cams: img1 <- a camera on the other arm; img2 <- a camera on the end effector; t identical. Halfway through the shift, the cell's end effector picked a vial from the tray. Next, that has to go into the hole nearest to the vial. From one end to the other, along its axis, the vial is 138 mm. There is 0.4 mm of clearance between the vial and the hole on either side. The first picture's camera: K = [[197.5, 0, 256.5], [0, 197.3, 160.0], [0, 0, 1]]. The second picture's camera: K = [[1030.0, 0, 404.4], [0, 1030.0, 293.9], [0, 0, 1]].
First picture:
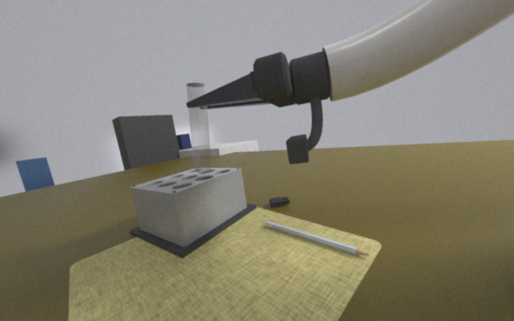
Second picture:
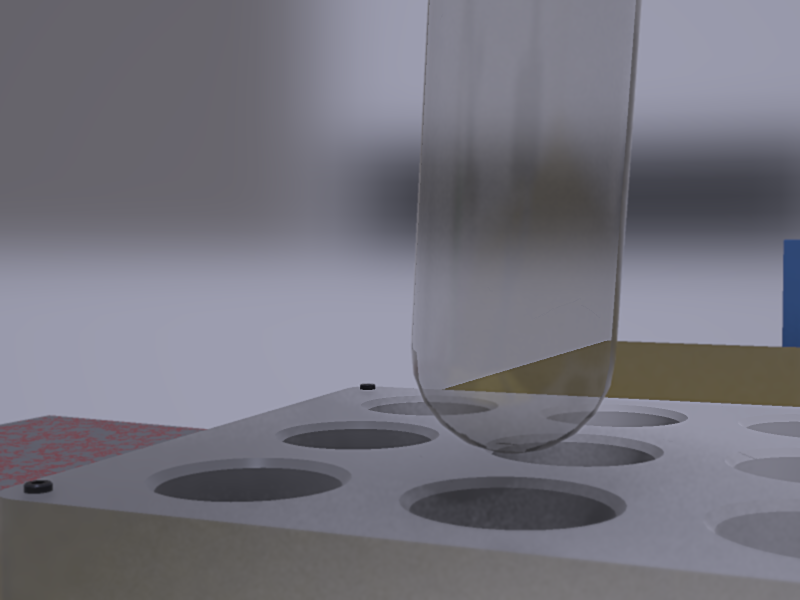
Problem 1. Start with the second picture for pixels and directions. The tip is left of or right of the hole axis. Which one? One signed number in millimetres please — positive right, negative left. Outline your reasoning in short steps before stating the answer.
Tip at (506, 448), hole at (511, 500)
Gap along the axis ≈ 7.4 mm
Pushed straight in, it lands at (506, 501)
Its miss has a component of 5.6 px left
Scale that way ≈ 7.29 px/mm
Offset = 5.6 / 7.29 = 0.8 mm
=> -0.8

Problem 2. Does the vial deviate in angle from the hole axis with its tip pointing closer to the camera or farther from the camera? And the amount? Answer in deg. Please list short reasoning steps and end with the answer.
If it were straight, the vial would be seen about 79° from end-on
It's seen about 75° from end-on
Its back end leans 79 - 75 = 4° closer to the camera, so its tip points farther from the camera
=> 4° farther
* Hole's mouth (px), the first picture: (204, 177)
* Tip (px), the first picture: (203, 173)
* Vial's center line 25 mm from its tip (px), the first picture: (202, 158)
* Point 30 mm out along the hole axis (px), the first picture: (200, 159)
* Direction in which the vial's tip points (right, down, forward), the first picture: [0.05, 0.99, 0.13]
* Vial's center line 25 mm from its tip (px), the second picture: (517, 267)
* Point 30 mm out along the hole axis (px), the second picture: (512, 283)
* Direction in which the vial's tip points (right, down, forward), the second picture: [-0.05, 0.99, 0.11]
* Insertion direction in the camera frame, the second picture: [0.00, 1.00, 0.04]
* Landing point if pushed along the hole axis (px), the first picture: (204, 178)
